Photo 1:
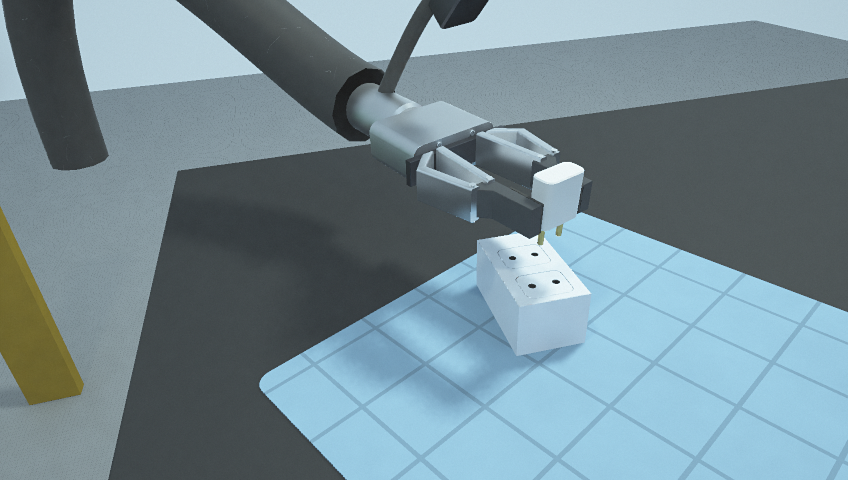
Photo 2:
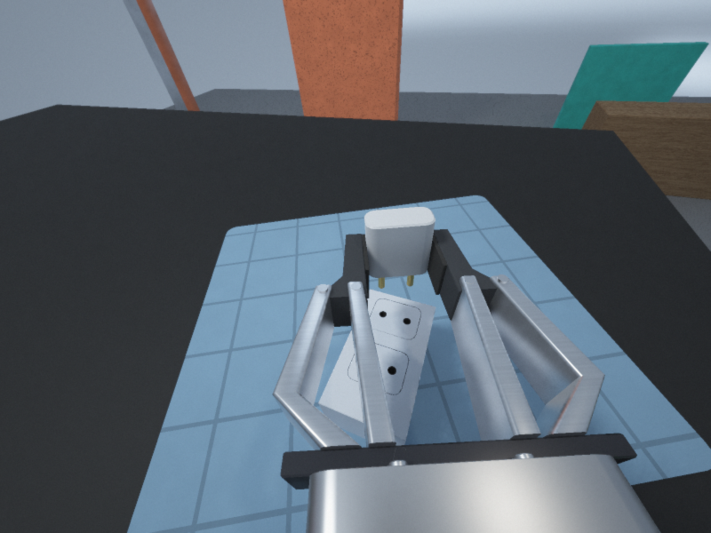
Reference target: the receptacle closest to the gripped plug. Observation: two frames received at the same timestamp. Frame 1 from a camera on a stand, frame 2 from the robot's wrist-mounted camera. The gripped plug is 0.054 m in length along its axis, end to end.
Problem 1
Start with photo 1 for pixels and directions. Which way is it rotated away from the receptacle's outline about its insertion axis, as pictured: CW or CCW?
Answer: CCW
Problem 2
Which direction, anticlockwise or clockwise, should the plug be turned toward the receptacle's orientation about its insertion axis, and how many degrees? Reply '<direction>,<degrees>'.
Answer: clockwise,24
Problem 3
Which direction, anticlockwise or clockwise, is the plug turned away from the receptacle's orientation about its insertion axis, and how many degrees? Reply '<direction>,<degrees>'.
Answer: anticlockwise,24
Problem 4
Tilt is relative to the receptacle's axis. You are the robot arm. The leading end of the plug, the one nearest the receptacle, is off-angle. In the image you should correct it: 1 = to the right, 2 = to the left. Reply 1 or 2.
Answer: 1
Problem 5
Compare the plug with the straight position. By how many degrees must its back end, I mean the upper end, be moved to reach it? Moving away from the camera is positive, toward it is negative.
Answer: +2°
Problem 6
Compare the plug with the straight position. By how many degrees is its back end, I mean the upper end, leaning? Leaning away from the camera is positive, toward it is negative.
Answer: -2°
